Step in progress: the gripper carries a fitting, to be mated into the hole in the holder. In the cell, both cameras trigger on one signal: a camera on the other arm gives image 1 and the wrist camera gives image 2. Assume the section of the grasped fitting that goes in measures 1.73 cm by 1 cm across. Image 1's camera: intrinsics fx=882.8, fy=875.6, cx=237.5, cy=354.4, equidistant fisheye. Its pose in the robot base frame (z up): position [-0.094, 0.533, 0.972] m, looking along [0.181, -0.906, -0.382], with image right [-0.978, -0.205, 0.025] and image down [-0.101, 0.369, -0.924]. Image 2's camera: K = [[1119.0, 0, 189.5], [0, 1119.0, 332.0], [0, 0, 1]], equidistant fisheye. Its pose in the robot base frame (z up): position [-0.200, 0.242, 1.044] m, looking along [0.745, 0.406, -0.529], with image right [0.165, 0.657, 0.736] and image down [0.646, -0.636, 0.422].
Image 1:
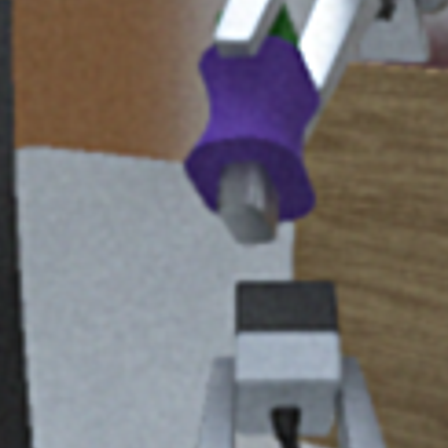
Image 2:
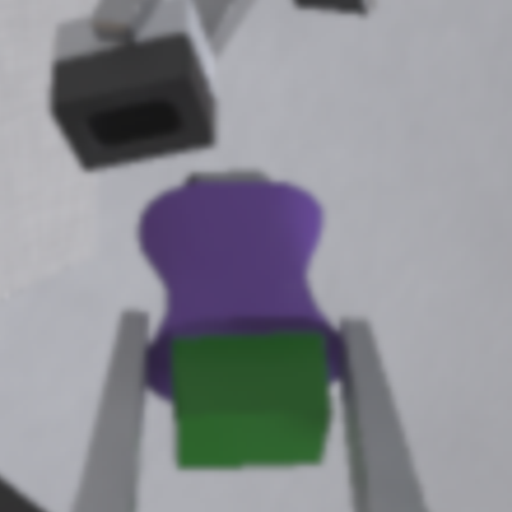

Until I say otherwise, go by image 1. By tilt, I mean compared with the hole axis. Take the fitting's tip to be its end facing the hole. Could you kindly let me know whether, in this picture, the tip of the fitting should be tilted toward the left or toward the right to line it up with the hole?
The tip should be tilted toward the right.
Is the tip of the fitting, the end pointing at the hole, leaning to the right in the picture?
No
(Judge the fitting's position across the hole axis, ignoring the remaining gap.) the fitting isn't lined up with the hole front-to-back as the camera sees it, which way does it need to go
back, away from the camera
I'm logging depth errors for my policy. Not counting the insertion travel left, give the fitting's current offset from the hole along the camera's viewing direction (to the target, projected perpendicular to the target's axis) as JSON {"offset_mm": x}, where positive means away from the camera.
{"offset_mm": -16}
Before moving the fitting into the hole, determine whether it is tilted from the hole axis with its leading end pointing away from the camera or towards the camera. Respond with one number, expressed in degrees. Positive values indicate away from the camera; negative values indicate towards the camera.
4
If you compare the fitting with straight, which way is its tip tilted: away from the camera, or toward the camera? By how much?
Away from the camera, 4 degrees
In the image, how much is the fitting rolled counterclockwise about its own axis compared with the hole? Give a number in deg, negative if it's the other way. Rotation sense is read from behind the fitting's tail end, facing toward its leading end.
-18
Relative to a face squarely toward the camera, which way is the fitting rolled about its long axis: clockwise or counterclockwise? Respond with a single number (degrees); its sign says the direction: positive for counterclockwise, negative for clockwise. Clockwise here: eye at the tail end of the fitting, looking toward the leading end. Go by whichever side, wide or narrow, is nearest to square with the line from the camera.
-20
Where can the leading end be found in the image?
(247, 225)
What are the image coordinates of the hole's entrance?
(283, 314)
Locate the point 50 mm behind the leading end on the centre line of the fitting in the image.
(263, 57)
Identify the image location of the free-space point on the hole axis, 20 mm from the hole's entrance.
(280, 242)
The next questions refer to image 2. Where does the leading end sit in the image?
(226, 188)
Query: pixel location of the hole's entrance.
(133, 126)
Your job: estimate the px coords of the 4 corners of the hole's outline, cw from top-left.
(81, 118), (170, 99), (185, 134), (99, 152)
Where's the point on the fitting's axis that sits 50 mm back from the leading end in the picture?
(249, 409)
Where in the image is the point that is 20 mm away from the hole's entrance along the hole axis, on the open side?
(131, 207)
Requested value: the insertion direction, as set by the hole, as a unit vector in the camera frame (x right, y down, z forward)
[-0.01, -0.86, 0.51]
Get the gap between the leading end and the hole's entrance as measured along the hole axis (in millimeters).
13 mm
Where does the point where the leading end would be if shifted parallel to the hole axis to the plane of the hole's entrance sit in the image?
(224, 136)
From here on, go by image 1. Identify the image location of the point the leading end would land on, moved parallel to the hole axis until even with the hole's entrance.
(247, 276)
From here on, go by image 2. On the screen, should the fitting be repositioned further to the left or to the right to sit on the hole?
It should be repositioned further to the left.
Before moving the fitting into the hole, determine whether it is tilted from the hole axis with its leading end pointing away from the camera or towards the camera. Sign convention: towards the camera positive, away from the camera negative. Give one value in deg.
-6
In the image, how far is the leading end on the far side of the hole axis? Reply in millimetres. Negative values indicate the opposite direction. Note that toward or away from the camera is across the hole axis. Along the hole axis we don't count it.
3
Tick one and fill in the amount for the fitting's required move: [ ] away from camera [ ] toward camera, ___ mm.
Toward camera, 3 mm
